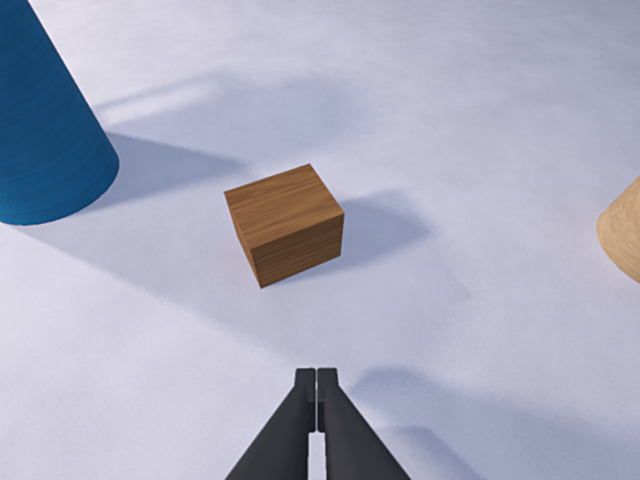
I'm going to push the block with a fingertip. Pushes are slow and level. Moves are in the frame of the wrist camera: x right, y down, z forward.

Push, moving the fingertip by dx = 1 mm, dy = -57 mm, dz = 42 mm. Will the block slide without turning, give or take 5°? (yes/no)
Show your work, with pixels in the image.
The push goes from (316, 381) to (318, 229).
In the image, it goes mostly up.
The center of mass is at (285, 225).
The push's line passes right of the center of mass.
Pushing up, right of the center of mass, turns it counterclockwise.
Answer: no

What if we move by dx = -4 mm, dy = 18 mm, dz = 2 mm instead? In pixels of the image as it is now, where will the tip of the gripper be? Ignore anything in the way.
(306, 428)

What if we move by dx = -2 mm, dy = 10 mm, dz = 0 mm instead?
(310, 408)

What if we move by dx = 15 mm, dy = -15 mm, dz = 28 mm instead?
(350, 323)

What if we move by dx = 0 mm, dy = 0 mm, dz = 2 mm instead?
(316, 379)

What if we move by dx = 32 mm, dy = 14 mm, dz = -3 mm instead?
(405, 423)

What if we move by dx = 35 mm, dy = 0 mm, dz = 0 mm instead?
(413, 381)
